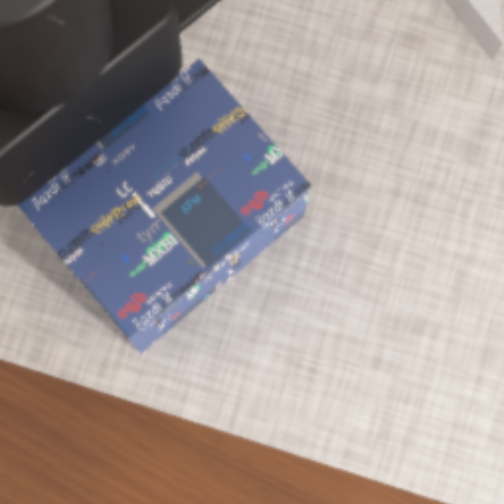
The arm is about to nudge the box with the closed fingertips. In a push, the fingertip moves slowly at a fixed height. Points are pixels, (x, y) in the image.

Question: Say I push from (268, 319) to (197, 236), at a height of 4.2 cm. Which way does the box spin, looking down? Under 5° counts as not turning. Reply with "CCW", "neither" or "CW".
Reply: neither
